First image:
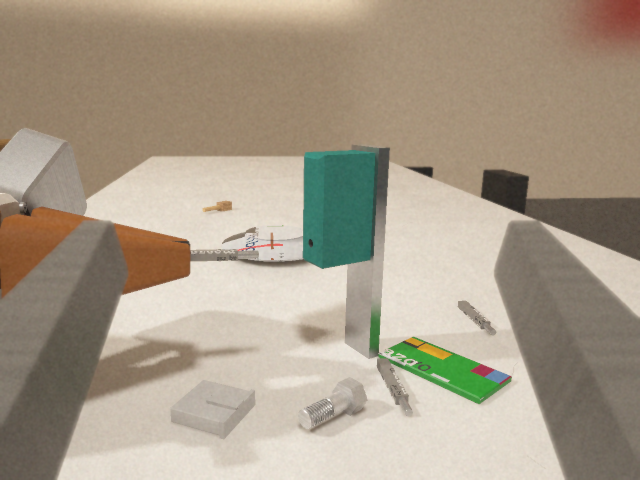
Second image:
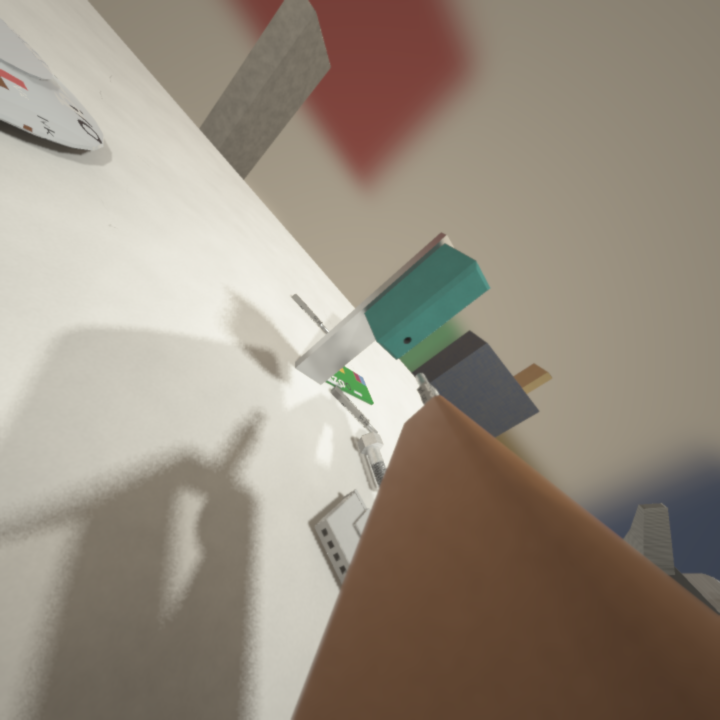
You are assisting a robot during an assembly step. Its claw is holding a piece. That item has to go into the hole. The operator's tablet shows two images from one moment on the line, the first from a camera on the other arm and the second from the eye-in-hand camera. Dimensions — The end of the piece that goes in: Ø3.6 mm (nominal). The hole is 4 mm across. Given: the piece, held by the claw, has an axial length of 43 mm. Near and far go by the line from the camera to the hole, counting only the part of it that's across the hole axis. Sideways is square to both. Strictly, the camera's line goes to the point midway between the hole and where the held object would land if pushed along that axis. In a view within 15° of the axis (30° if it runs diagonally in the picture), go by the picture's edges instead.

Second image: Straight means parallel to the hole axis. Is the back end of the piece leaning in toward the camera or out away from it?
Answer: toward
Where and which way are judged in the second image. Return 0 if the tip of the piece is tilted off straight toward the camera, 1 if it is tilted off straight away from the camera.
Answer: 1
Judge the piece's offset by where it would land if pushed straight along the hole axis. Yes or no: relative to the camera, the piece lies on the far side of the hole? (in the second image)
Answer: No
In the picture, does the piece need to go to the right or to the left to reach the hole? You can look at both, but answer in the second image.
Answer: It needs to go to the right.
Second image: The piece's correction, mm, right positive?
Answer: 3.2 mm
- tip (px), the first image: (258, 254)
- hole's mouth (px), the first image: (310, 243)
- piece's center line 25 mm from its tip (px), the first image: (200, 255)
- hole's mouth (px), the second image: (407, 340)
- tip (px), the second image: (420, 377)
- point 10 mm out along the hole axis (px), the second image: (415, 353)
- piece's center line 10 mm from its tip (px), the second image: (427, 390)
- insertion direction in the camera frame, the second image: [-0.19, -0.60, 0.78]
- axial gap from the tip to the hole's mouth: 25.5 mm
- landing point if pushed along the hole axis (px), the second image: (399, 340)
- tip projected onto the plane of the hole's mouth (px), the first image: (307, 247)
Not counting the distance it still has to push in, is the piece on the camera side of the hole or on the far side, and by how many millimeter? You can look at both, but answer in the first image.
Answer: On the far side, 3.7 mm.
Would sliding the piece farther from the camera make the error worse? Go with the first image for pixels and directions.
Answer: Yes
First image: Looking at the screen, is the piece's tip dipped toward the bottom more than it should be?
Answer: Yes
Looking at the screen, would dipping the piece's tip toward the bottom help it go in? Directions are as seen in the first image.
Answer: No
